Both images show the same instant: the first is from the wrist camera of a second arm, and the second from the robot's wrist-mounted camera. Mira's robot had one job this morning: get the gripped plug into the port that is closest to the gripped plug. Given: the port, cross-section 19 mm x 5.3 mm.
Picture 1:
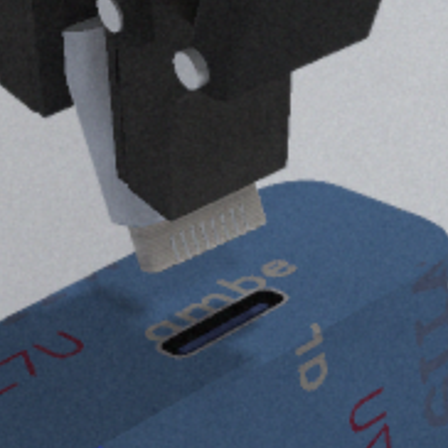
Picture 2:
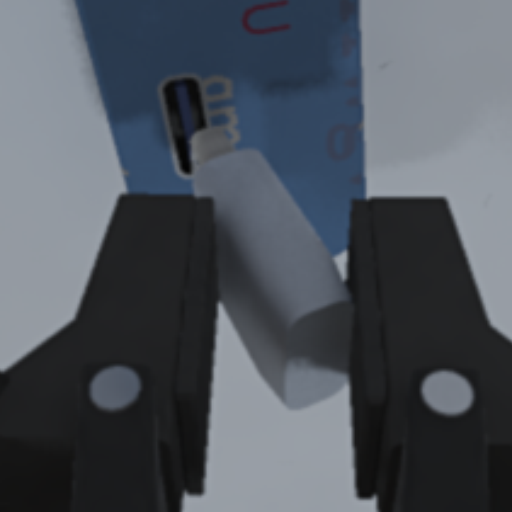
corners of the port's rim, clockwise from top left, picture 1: (155, 346), (263, 287), (289, 298), (181, 358)
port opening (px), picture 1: (223, 322)
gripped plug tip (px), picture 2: (209, 177)
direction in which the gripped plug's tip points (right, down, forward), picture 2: [-0.42, -0.58, 0.69]
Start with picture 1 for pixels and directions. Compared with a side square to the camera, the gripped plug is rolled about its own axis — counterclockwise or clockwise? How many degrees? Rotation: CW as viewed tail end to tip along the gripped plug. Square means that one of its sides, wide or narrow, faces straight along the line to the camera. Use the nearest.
counterclockwise, 28°
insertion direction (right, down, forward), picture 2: [-0.18, -0.63, 0.75]
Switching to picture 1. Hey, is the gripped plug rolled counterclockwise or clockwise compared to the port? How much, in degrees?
clockwise, 5°
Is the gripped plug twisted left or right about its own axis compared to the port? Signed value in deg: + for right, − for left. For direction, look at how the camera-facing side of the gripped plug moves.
-5
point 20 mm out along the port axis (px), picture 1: (202, 189)
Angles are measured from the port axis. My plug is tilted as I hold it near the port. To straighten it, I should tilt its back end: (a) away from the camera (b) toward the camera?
b
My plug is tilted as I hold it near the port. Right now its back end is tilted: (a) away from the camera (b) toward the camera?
a
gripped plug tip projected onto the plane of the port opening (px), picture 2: (198, 126)
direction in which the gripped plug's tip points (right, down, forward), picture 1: [0.24, 0.93, 0.27]
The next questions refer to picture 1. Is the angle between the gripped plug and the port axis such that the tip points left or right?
right
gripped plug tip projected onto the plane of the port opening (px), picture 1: (216, 318)
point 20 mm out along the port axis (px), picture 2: (207, 225)
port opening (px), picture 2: (189, 128)
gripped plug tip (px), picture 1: (205, 246)
